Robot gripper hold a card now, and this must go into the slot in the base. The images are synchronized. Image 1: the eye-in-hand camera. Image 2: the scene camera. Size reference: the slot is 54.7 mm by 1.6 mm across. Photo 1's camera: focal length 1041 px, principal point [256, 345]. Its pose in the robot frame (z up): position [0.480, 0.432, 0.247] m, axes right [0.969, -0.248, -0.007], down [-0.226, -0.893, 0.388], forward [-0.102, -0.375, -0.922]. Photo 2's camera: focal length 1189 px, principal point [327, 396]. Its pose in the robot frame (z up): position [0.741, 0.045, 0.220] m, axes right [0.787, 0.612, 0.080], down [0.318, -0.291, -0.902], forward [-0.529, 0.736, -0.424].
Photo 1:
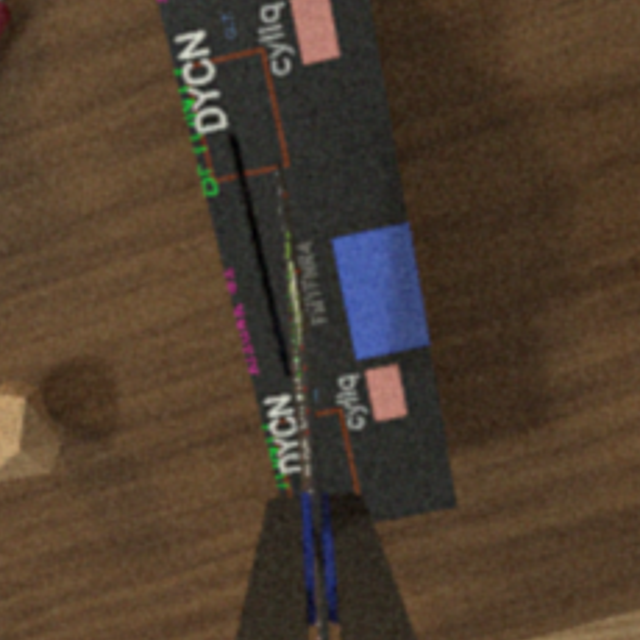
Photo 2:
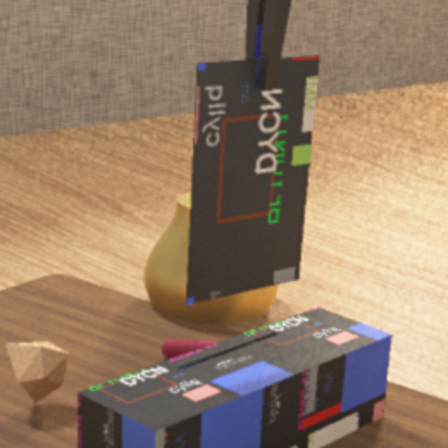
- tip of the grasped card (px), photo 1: [288, 295]
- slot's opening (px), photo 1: [261, 261]
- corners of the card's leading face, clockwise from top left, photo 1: [276, 160], [281, 160], [299, 417], [294, 417]
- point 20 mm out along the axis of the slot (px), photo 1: [261, 294]
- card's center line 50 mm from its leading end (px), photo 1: [303, 414]
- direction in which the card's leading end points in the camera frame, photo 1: [-0.01, -0.38, 0.92]
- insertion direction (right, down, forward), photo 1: [0.01, -0.39, 0.92]
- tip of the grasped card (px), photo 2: [244, 291]
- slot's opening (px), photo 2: [230, 350]
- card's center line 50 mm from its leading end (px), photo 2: [253, 161]
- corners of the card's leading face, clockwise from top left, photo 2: [188, 303], [295, 280], [296, 280], [190, 304]
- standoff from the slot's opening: 25 mm
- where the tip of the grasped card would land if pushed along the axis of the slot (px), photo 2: [241, 353]
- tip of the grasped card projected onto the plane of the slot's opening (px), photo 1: [285, 253]
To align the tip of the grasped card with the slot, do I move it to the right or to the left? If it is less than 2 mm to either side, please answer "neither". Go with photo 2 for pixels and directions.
left
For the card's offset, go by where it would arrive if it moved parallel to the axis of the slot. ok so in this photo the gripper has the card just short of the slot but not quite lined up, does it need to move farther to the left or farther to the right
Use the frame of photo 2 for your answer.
farther to the left
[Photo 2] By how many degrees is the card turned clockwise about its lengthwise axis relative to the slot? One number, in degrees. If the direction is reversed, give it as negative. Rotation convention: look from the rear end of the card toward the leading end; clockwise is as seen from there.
8
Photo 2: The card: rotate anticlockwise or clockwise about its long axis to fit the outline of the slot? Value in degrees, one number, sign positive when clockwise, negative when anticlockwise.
-8
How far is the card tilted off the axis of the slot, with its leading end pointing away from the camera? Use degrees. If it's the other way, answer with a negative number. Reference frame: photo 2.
1
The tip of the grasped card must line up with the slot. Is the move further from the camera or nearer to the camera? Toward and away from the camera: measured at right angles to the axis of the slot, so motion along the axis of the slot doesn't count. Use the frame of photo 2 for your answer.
further
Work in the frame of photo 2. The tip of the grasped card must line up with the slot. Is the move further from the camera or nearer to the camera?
further
